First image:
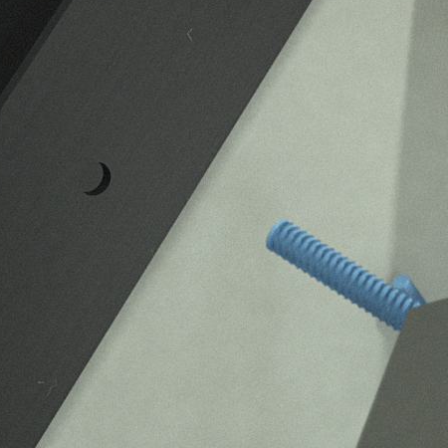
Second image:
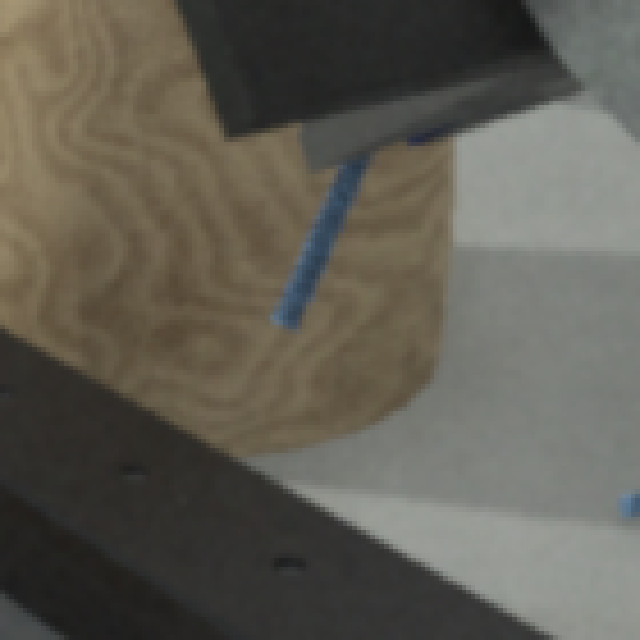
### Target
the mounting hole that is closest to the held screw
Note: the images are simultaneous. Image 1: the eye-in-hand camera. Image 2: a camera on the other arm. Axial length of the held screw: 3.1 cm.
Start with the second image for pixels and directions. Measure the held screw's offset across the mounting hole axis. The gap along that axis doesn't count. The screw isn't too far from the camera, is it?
Yes, it is.
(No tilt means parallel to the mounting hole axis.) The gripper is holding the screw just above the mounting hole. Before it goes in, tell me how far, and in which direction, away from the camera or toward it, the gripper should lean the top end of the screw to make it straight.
16 degrees, toward the camera
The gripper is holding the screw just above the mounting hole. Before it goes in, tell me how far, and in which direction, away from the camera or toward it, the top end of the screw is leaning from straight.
16 degrees, away from the camera
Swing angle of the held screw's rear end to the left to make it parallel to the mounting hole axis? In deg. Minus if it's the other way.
21
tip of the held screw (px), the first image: (276, 233)
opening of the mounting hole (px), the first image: (94, 178)
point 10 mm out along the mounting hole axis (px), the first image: (137, 199)
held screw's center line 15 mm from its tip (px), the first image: (387, 304)
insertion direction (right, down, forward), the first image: [-0.72, -0.29, 0.63]
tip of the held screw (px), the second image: (284, 324)
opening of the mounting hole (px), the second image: (289, 565)
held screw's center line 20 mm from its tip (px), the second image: (349, 177)
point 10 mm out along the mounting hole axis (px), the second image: (292, 500)
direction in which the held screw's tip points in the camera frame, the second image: [-0.37, 0.89, 0.26]
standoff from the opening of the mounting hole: 34.0 mm
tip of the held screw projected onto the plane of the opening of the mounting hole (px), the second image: (275, 553)
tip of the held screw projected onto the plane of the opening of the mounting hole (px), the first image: (112, 158)
